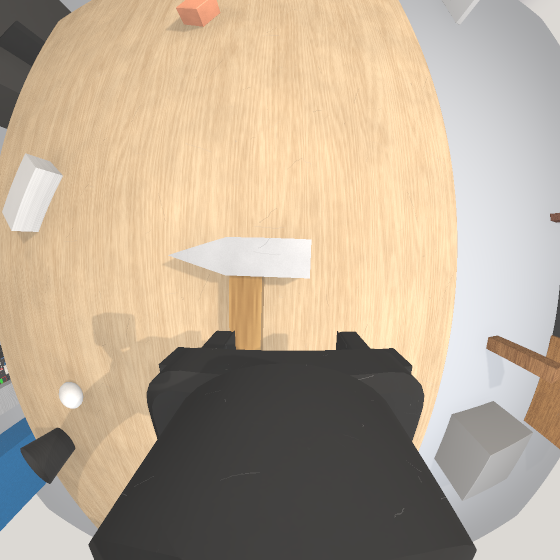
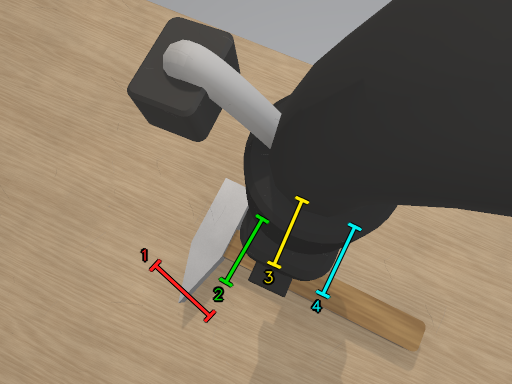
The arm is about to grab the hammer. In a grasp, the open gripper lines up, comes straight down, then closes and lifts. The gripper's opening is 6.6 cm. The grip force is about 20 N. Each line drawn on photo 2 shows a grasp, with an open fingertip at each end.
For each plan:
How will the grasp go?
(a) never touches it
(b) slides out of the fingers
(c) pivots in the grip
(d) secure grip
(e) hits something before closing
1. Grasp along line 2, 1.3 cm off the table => d
